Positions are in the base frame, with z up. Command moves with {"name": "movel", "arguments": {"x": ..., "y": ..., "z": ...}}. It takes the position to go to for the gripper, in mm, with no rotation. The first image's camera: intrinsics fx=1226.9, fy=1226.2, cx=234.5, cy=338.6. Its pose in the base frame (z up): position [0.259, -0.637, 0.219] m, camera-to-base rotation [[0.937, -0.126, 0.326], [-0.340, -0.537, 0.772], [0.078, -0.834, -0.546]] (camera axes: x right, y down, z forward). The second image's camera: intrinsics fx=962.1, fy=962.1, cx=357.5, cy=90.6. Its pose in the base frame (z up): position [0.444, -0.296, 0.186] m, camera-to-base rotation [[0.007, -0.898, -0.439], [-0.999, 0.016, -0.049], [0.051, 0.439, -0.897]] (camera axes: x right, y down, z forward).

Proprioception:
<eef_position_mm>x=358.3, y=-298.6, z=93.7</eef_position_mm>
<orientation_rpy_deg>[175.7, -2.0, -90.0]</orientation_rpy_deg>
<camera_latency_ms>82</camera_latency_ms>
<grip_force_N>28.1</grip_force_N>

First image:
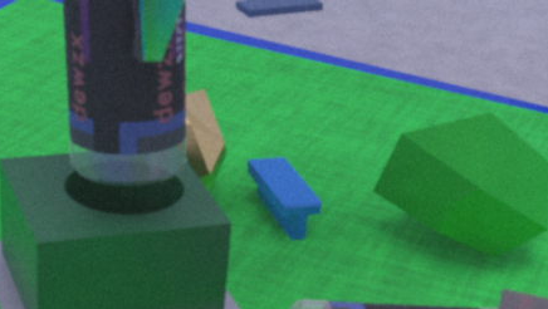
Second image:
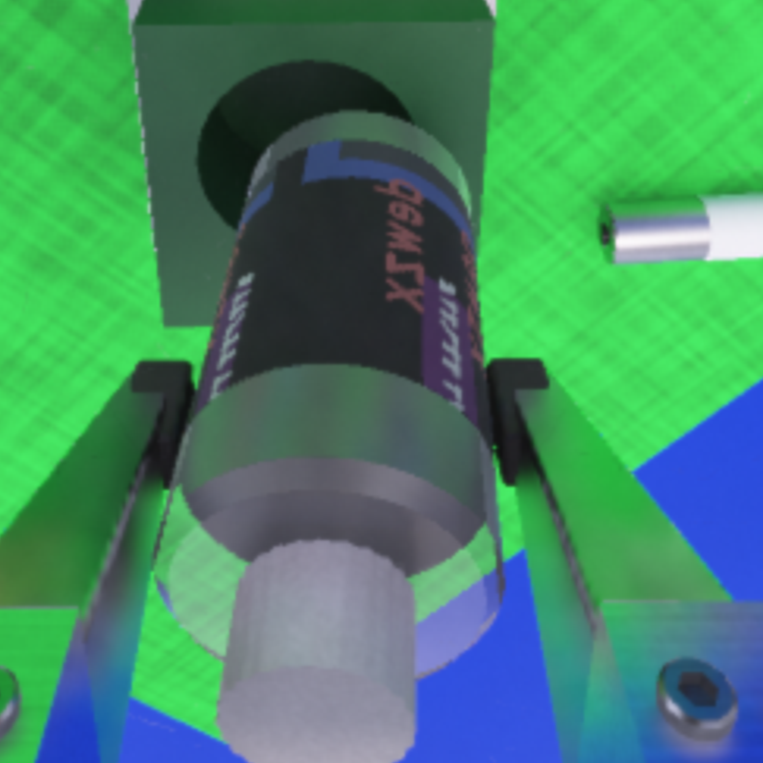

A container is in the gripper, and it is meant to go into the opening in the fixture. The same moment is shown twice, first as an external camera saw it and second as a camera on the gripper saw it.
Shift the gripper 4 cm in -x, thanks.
{"name": "movel", "arguments": {"x": 318.3, "y": -298.6, "z": 93.7}}
